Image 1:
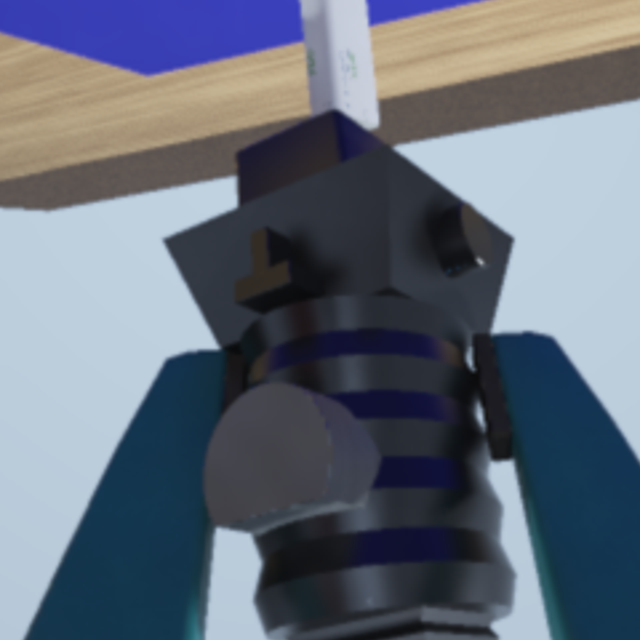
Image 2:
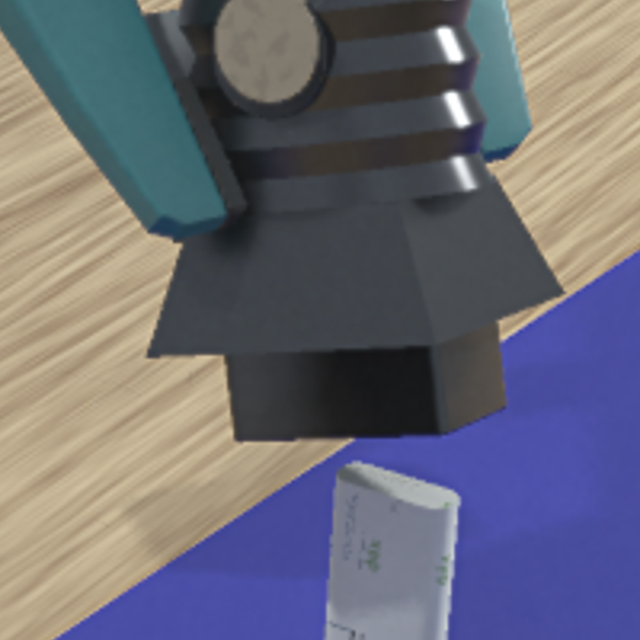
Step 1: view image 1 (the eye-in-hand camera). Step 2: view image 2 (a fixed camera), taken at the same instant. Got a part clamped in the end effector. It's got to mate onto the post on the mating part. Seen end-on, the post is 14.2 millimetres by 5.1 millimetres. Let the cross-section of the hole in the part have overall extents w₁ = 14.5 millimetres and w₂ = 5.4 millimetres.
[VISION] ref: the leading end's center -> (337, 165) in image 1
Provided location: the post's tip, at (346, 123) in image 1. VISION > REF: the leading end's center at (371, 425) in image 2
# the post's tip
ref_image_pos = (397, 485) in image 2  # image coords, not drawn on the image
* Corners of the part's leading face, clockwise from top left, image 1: (230, 152), (336, 104), (434, 178), (337, 216)
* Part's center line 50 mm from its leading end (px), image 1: (386, 574)
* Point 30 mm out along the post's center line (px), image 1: (368, 343)
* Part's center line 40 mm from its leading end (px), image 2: (328, 53)
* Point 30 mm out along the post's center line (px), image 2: (417, 231)
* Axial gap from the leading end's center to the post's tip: 6.4 mm
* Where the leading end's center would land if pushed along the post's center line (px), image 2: (367, 477)
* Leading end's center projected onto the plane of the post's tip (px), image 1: (332, 120)
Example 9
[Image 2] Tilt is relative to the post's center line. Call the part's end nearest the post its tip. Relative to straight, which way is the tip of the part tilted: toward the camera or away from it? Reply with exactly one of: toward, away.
toward
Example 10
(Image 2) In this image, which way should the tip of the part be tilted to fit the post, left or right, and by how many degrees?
Left, 11 degrees
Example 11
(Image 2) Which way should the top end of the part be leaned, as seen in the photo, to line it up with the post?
Right
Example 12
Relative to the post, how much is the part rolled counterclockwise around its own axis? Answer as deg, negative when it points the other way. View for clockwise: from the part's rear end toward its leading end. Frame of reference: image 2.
2
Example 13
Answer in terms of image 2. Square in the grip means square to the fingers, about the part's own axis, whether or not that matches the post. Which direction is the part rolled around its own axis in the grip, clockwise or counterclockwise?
Counterclockwise
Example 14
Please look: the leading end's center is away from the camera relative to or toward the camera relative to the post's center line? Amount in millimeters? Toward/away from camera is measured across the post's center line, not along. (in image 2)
Away, 1.4 mm
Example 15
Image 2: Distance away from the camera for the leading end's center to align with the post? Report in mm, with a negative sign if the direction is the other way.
-1.4
